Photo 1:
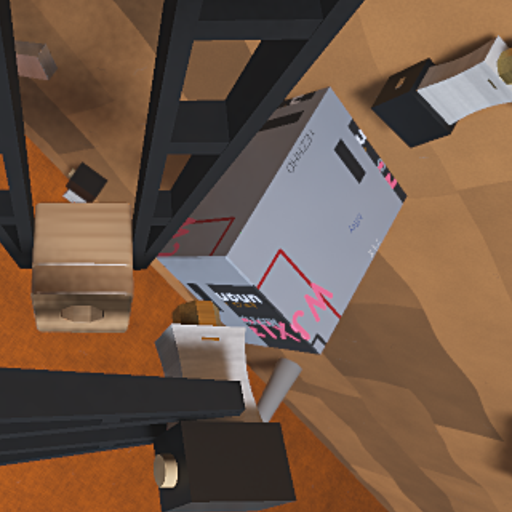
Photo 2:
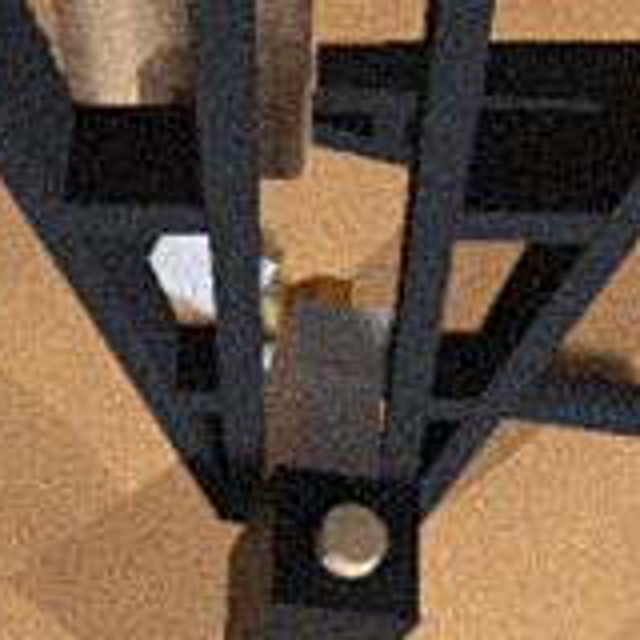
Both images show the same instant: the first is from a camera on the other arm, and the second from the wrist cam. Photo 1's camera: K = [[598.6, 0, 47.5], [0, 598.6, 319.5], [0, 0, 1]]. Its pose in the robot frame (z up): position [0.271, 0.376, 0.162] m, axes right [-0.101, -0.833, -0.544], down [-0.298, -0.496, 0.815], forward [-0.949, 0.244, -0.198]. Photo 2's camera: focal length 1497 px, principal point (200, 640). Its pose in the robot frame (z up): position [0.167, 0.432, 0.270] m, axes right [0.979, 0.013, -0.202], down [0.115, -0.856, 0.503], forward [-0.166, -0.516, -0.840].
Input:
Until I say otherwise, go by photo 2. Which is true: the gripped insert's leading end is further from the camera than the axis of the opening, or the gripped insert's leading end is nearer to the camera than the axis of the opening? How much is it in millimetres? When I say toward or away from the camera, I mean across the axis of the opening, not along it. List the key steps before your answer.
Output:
Photo 2: tip at (322, 300), opening at (187, 91)
Photo 1: tip at (194, 309), opening at (81, 314)
Let g be the gap along the axis, d the offset away from photo 2's camera, and s the offset to the right in photo 2
s ≈ 14.6 mm
In photo 2 it looks 18.8 mm out along the axis: 0.68 g + 0.73 d - 0.05 s = 18.8
In photo 1 it looks 23.5 mm across the axis (right is positive): 1.0 d + 0.06 s = 23.5
Solving: g = 4.4 mm, d = 22.6 mm
Final answer: 22.6 mm further
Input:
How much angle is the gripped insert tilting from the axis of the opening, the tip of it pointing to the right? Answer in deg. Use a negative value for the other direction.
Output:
-1
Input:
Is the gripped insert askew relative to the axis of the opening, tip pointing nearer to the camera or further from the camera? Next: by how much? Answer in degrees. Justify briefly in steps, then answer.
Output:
If it were straight, the gripped insert would be seen about 50° from end-on
It's seen about 54° from end-on
Its back end leans 54 - 50 = 4° further from the camera, so its tip points nearer to the camera
Final answer: 4° nearer
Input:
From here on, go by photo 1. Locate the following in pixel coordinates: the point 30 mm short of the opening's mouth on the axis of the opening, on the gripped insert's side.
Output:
(79, 442)
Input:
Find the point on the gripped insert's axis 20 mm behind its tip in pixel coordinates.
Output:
(209, 401)
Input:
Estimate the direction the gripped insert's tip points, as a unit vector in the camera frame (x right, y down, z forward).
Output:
[-0.04, -0.91, 0.42]
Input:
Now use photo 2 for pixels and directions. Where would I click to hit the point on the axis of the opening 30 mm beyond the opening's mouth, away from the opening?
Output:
(160, 350)
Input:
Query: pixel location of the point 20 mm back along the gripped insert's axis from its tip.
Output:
(319, 468)
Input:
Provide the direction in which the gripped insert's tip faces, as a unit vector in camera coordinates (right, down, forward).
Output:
[0.05, -0.92, 0.39]
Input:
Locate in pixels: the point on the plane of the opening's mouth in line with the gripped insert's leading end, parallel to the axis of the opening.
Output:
(324, 268)
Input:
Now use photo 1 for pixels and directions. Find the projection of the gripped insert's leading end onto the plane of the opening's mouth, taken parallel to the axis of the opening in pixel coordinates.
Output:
(193, 290)
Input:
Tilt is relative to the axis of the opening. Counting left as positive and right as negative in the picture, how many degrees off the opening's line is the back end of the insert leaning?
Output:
-5°
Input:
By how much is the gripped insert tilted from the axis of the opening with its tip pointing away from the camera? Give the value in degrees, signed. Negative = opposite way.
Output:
1
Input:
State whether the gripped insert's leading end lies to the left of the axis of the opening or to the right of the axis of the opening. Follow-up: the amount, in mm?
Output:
24.7 mm right
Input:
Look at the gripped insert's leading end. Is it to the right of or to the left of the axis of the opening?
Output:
right
